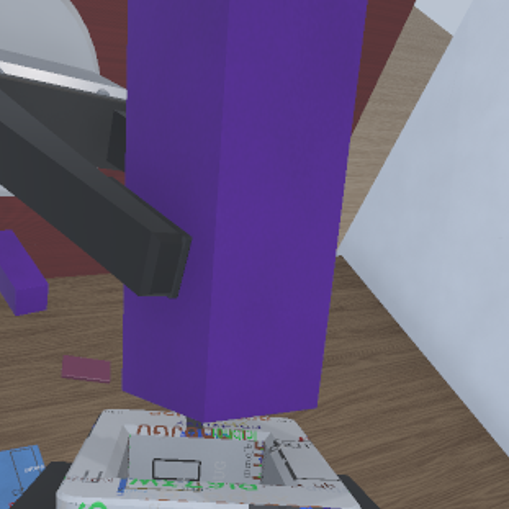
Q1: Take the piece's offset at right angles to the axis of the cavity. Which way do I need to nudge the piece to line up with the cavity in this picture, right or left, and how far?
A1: Left, 3.1 mm
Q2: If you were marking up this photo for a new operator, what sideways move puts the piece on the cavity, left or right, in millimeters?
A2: Left, 3.1 mm
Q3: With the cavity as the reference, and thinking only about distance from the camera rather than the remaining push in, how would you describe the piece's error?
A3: Further from the camera than the target
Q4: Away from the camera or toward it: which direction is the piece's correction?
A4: Toward the camera.
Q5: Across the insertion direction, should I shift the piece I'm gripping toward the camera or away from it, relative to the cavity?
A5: I should shift it toward the camera.
